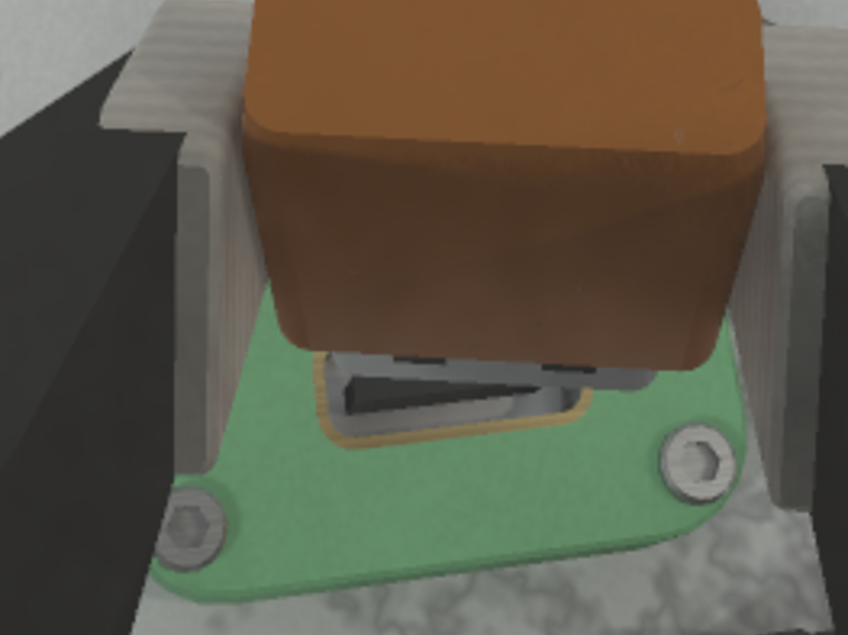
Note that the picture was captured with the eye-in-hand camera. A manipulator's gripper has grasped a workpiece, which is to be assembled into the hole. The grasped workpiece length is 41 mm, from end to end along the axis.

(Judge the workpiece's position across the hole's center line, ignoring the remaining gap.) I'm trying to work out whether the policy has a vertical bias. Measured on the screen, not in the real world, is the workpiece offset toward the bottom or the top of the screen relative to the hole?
Bottom

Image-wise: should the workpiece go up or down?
Up

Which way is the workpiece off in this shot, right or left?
It's off to the left.

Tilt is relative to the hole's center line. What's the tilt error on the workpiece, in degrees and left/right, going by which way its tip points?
8° right

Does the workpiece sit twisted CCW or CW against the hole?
It sits twisted 11° CW.

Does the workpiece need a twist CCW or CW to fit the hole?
It needs an 11° twist CCW.

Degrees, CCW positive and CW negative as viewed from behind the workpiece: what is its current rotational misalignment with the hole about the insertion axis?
-11°

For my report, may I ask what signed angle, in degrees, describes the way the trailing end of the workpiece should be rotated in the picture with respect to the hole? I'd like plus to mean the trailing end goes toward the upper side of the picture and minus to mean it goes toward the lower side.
-9°
